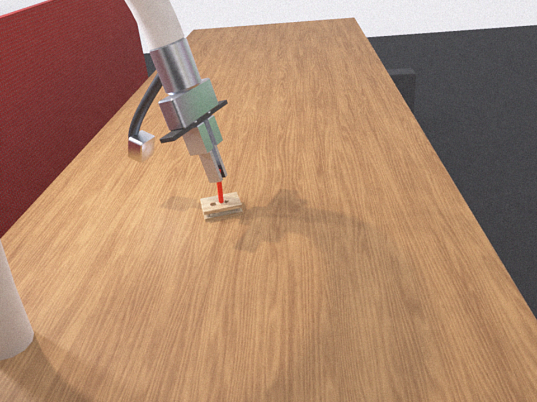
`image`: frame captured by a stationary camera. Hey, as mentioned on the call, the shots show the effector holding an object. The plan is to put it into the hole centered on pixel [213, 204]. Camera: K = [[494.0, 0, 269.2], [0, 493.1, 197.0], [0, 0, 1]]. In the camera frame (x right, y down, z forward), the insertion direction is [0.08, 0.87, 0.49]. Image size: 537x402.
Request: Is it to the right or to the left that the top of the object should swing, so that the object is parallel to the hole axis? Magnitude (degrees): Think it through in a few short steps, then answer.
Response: Tip at (221, 203)
30 mm back along its center line: (219, 183)
If it were straight, that would be at (218, 183)
The difference has a component of 0.8 px to the right
At about 0.75 px/mm, that's 0.8 / 0.75 = 1.1 mm
Its top leans asin(1.1 / 30) = 2° that way, so its tip points to the left
Final answer: 2° left
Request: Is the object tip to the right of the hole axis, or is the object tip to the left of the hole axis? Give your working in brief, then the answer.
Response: Tip at (221, 203), hole at (213, 204)
Gap along the axis ≈ 0.2 mm
Pushed straight in, it lands at (221, 203)
Its miss has a component of 8.0 px to the right
Scale that way ≈ 0.74 px/mm
Offset = 8.0 / 0.74 = 10.8 mm
Final answer: right
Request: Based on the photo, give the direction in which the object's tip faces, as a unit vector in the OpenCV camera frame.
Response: [0.04, 0.87, 0.48]
